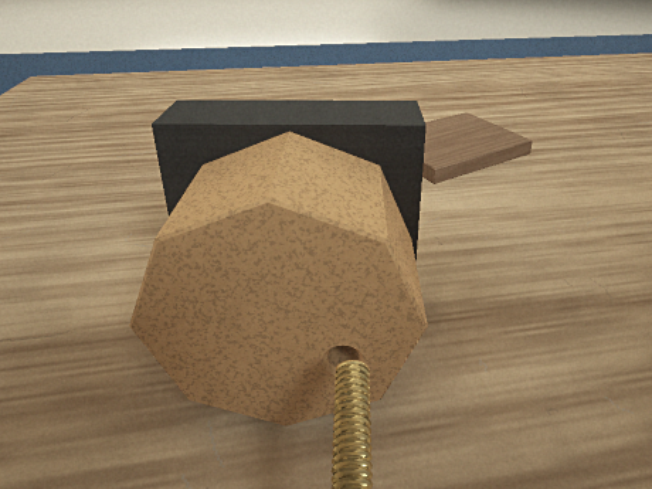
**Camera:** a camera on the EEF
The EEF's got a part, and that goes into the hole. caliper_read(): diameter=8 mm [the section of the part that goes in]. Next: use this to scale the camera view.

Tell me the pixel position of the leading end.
(352, 369)
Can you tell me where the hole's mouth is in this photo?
(343, 361)
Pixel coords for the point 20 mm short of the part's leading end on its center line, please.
(351, 464)
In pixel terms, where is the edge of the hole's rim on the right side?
(359, 361)
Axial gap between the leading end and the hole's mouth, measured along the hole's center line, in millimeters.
11.1 mm
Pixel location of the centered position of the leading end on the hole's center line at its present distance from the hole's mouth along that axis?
(342, 399)
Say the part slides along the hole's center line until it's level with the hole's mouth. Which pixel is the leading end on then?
(352, 332)
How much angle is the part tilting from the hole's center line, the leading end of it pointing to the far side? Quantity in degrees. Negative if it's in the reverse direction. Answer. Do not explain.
-7
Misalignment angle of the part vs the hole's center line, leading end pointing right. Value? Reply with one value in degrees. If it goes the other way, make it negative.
0
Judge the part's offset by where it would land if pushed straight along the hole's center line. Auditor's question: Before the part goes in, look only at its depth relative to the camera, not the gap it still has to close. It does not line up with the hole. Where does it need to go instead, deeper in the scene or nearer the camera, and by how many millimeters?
Deeper in the scene, 10.0 mm
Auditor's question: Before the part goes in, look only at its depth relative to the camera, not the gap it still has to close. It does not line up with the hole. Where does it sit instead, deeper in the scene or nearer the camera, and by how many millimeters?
Nearer the camera, 10.0 mm
